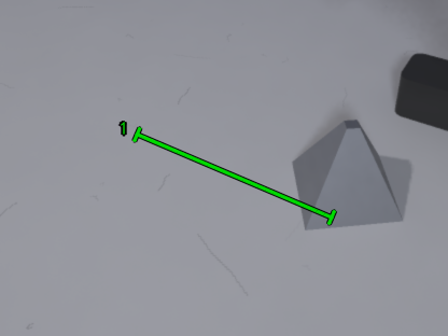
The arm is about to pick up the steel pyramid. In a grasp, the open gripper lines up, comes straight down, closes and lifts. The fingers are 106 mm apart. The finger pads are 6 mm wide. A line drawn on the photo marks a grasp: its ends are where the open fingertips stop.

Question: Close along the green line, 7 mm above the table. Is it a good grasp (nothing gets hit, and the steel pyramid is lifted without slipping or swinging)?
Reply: No
